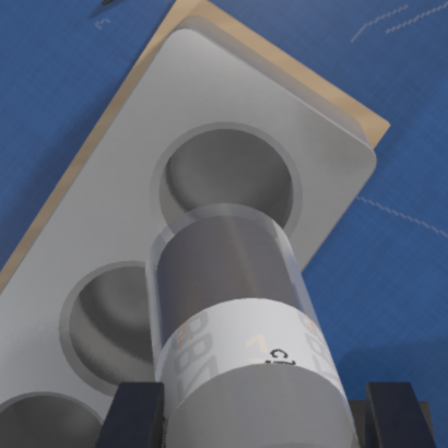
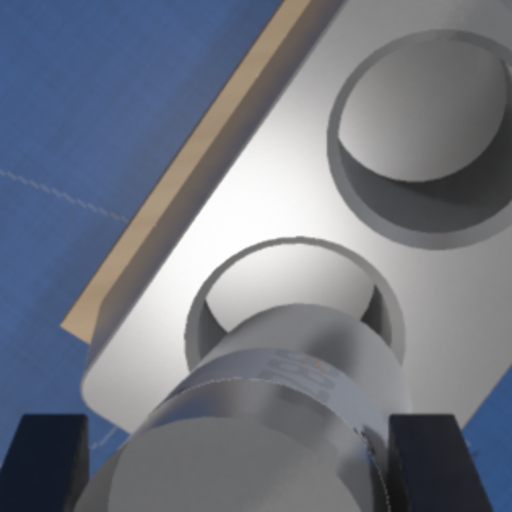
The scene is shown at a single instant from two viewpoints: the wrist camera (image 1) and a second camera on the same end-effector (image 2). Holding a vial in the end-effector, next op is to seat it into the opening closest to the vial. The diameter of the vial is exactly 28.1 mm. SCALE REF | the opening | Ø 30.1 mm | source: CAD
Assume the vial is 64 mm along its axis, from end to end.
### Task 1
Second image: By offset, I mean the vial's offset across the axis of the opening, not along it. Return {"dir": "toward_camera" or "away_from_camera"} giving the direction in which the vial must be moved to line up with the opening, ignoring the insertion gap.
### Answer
{"dir": "away_from_camera"}
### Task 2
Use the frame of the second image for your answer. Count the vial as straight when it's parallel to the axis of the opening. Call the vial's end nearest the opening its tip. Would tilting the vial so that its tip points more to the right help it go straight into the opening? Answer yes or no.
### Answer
no
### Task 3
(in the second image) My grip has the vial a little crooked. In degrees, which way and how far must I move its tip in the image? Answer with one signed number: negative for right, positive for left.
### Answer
8°
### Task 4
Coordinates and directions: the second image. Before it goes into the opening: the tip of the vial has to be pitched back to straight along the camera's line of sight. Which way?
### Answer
Toward the lens
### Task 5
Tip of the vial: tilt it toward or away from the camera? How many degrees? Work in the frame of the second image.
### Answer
Toward, 14°
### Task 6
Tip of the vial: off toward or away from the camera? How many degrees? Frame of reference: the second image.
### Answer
Away, 14°
